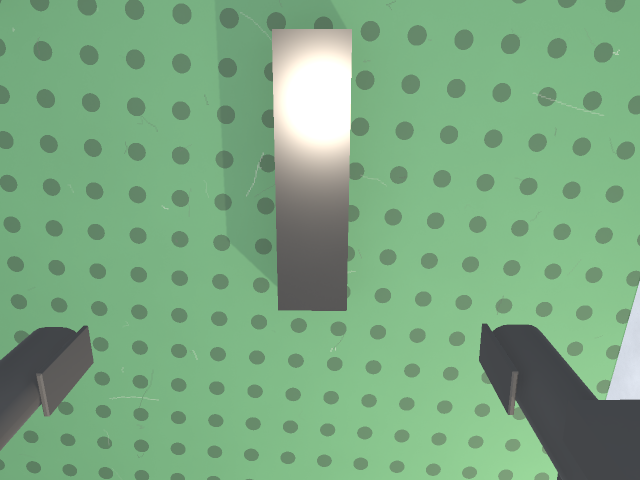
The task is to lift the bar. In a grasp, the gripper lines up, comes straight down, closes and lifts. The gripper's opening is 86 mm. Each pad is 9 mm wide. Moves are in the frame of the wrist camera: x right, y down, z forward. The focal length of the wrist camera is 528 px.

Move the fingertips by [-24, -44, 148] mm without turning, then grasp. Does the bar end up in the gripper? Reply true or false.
false

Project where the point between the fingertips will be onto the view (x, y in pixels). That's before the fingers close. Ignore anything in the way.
[255, 198]
